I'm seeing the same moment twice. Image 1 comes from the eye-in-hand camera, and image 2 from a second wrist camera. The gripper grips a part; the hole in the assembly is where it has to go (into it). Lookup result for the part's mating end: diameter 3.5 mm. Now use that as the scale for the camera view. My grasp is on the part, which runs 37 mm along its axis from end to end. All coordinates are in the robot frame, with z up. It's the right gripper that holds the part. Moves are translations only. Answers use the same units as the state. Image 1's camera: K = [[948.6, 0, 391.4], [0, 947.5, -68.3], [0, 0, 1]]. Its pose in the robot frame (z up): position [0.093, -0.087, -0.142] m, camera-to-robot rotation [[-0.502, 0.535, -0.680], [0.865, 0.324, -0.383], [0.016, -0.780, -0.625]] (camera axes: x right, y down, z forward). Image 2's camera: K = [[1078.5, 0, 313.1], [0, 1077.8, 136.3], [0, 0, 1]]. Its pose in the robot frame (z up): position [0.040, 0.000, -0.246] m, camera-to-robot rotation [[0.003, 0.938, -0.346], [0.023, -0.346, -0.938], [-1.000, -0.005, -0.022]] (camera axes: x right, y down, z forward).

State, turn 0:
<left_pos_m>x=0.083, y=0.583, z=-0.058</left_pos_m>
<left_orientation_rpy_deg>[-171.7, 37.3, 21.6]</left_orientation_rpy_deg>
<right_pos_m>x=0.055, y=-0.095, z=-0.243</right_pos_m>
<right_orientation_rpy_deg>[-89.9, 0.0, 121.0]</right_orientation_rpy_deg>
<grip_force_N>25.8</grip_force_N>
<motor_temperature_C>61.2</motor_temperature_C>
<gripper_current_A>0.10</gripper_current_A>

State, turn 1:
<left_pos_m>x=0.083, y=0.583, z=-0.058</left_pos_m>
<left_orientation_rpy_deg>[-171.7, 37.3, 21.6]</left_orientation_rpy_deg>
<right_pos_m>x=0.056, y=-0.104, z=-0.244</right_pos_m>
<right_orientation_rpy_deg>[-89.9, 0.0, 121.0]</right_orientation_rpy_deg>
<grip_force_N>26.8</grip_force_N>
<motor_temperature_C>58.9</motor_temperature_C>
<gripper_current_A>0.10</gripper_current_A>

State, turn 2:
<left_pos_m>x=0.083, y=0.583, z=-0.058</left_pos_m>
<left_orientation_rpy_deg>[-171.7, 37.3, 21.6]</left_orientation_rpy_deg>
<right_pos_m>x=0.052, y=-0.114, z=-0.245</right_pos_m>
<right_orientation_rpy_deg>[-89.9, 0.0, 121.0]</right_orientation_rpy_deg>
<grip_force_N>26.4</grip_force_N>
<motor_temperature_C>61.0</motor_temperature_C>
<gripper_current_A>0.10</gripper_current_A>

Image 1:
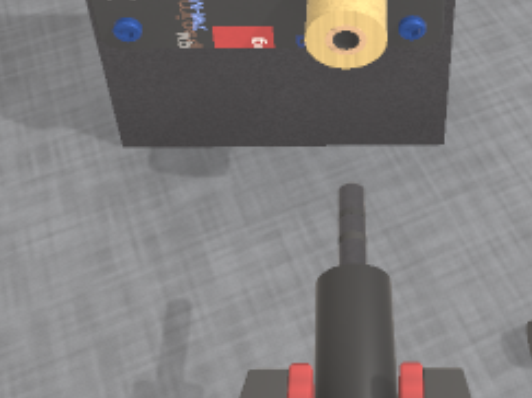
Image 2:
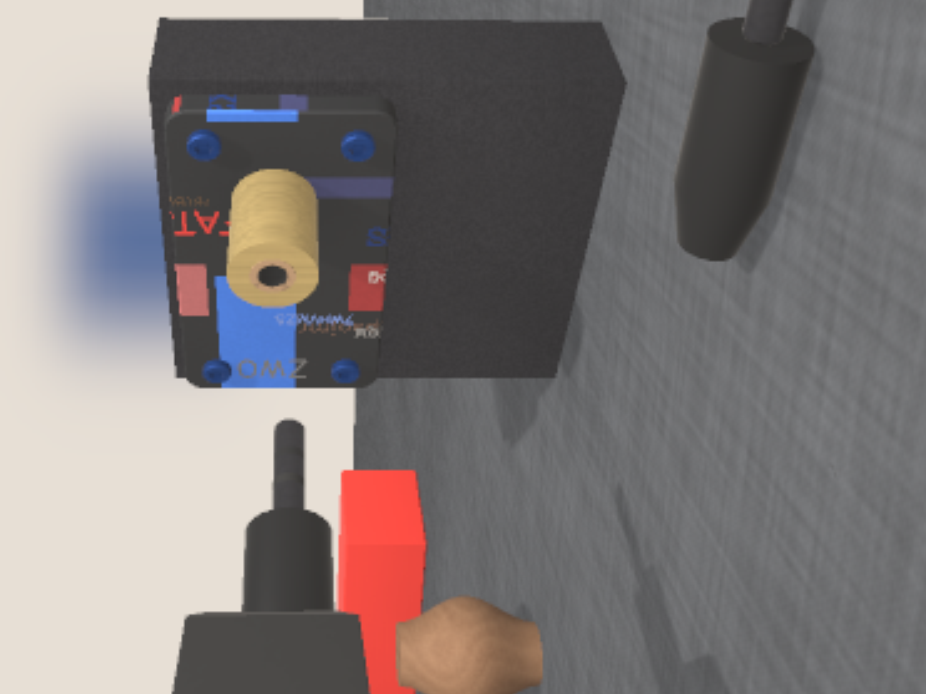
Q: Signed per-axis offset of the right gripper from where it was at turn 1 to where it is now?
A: x=-0.004, y=-0.010, z=-0.001

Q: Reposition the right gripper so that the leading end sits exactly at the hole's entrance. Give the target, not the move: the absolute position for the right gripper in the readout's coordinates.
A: x=0.031, y=-0.128, z=-0.243

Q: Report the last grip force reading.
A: 26.4 N
